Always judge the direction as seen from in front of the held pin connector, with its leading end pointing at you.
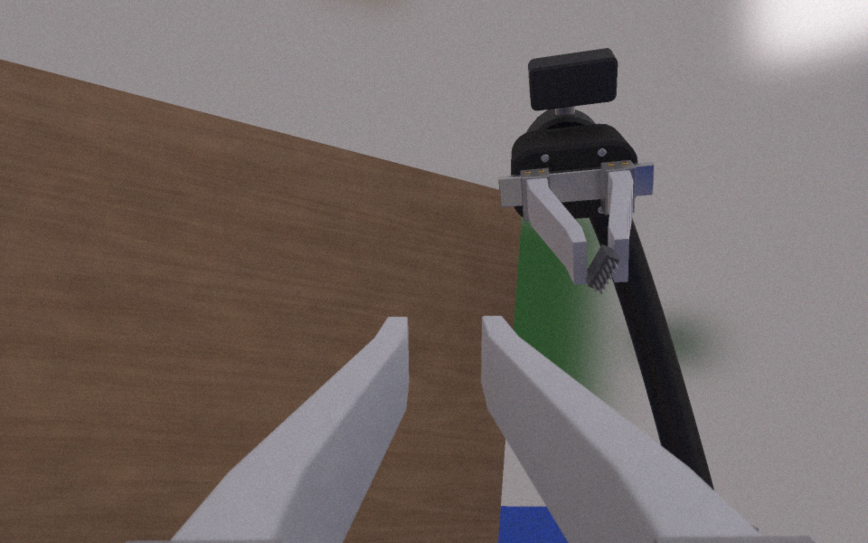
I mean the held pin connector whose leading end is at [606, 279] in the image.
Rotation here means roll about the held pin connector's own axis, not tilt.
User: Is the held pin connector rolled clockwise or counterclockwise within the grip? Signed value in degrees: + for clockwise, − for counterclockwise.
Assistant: 29
